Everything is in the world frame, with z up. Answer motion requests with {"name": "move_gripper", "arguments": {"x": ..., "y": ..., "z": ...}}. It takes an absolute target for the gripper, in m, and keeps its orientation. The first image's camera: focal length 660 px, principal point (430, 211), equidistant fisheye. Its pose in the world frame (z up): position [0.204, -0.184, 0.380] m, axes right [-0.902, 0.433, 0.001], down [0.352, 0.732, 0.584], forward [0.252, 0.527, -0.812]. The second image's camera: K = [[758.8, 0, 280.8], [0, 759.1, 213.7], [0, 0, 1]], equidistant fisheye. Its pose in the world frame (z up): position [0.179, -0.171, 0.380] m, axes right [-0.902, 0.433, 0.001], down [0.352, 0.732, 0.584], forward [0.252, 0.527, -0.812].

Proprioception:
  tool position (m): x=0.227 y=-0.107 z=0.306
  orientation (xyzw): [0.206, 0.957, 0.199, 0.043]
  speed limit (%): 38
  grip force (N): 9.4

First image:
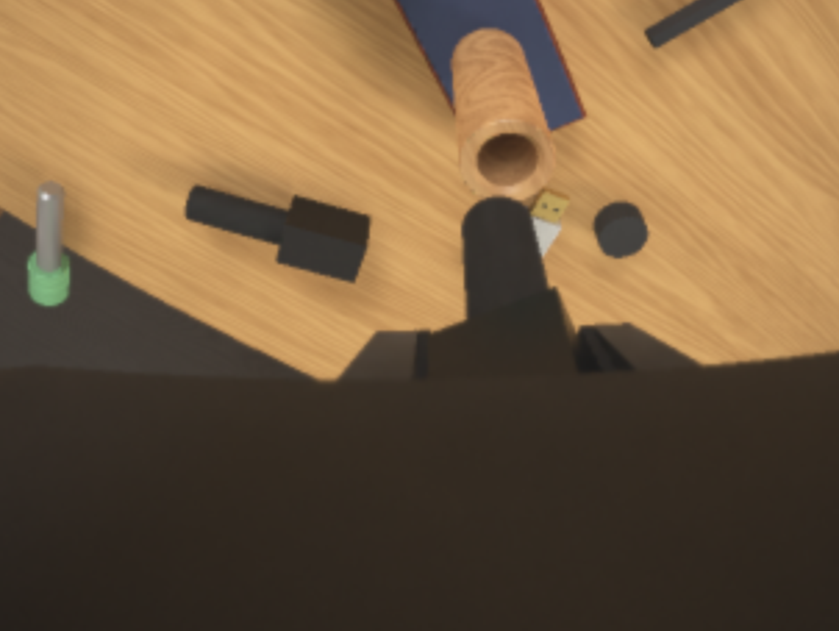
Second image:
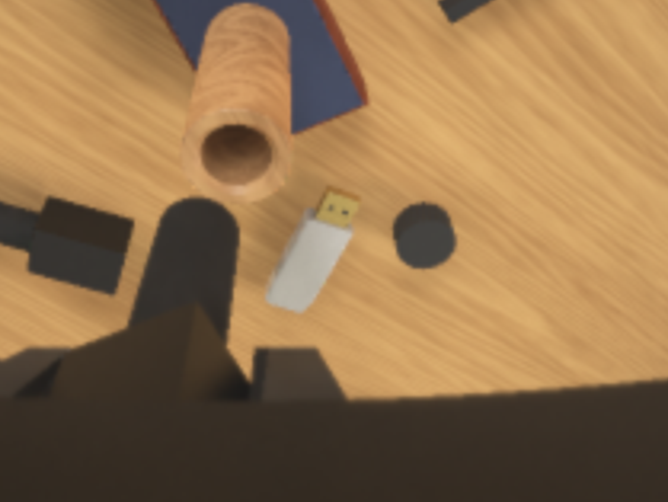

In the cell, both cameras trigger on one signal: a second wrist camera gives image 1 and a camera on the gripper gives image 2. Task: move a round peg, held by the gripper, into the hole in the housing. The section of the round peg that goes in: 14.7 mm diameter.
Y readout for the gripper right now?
-0.107

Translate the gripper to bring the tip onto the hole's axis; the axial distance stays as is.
{"name": "move_gripper", "arguments": {"x": 0.223, "y": -0.103, "z": 0.306}}

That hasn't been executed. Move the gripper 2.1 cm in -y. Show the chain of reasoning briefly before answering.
Now at x=0.227 y=-0.107 z=0.306
Move by x=0.000 y=-0.021 z=0.000
x: 0.227 + 0.000 = 0.227
y: -0.107 - 0.021 = -0.128
z: 0.306 + 0.000 = 0.306
Answer: {"name": "move_gripper", "arguments": {"x": 0.227, "y": -0.128, "z": 0.306}}
